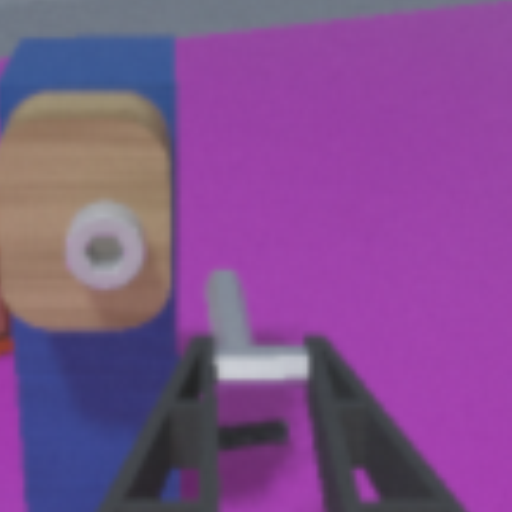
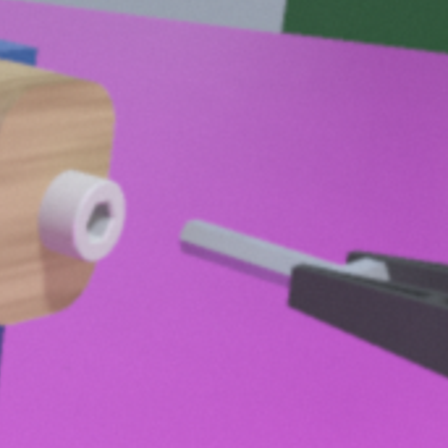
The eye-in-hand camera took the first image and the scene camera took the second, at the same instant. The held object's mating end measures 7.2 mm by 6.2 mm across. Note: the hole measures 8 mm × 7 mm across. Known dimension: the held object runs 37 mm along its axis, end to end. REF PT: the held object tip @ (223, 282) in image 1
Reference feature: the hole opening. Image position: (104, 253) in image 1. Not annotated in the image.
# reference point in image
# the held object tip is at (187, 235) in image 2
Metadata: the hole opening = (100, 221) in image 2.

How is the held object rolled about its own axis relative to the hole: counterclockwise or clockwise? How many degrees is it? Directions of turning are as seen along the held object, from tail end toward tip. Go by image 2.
Unclear from this view: probably between 4° clockwise and 25° counterclockwise. I'd look again from closer, or from another side.

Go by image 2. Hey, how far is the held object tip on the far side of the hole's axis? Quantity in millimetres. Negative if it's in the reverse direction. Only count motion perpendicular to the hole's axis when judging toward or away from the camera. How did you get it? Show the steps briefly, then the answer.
Image 2: tip at (187, 235), hole at (100, 221)
Image 1: tip at (223, 282), hole at (104, 253)
Let g be the gap along the axis, d the offset away from image 2's camera, and s the offset downward in image 2
s ≈ -2.3 mm
In image 2 it looks 16.7 mm out along the axis: 0.83 g + 0.56 d = 16.7
In image 1 it looks 23.8 mm across the axis (right is positive): 0.99 d - 0.13 s = 23.8
Solving: g = 4.1 mm, d = 23.7 mm
Answer: 23.7
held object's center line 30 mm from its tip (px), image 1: (235, 358)
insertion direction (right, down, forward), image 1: [-0.02, -0.40, 0.92]
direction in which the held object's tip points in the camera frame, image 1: [-0.05, -0.43, 0.90]
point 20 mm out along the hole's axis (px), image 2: (190, 249)
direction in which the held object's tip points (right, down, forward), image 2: [-0.72, -0.26, 0.65]
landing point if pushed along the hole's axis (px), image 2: (169, 229)
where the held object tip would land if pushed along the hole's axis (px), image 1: (222, 274)

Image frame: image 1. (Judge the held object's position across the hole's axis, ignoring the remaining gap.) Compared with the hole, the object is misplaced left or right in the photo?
Right

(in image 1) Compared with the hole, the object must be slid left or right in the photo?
Left
